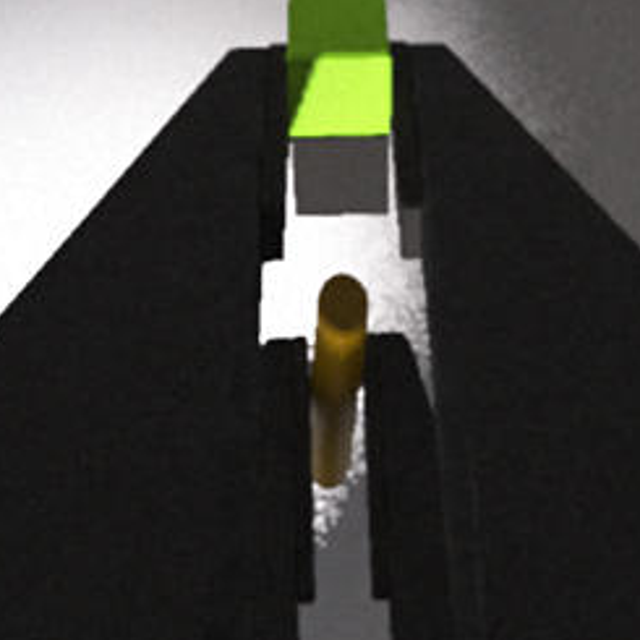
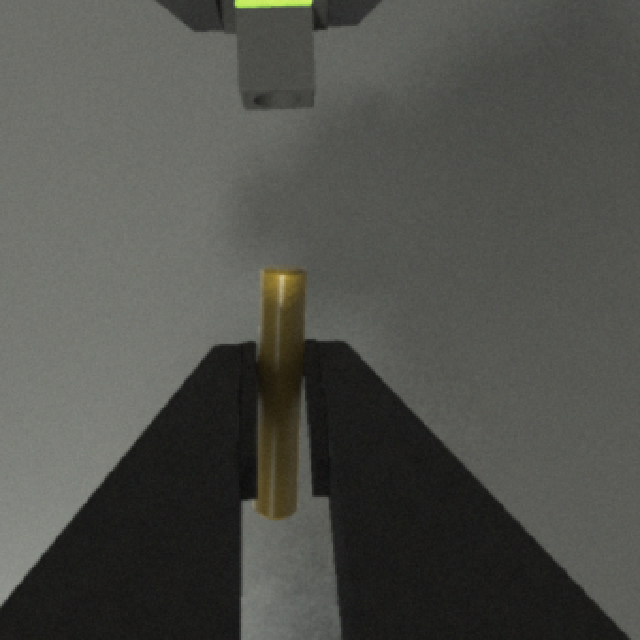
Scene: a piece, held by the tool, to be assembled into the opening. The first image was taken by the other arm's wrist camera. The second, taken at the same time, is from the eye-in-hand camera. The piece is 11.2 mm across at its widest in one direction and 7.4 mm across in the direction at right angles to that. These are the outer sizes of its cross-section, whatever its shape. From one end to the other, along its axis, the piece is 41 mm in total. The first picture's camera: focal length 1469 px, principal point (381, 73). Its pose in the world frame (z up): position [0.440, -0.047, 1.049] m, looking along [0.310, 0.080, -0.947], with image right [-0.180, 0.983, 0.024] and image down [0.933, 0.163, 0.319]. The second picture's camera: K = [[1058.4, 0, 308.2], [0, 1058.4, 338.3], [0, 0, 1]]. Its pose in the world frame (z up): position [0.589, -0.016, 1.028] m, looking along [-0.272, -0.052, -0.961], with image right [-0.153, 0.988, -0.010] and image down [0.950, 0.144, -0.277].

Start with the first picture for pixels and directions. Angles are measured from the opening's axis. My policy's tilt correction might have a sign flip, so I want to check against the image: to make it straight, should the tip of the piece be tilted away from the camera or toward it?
The tip should be tilted away from the camera.

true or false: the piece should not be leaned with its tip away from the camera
false

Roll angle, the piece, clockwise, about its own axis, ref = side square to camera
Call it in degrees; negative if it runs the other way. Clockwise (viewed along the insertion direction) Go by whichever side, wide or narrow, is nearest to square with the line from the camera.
6

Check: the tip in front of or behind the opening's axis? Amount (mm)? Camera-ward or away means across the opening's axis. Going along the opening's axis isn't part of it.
4.2 mm behind

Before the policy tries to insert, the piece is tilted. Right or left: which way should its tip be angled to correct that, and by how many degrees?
Left, 4 degrees
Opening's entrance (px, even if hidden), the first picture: (341, 177)
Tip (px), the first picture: (343, 301)
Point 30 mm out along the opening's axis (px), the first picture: (345, 346)
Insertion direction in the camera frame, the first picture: [0.00, -0.81, -0.59]
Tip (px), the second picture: (284, 267)
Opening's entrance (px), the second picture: (278, 100)
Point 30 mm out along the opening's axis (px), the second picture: (285, 293)
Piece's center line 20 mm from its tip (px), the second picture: (279, 389)
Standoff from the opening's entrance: 25.7 mm
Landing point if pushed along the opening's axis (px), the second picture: (278, 105)
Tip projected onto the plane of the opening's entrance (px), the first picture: (339, 155)
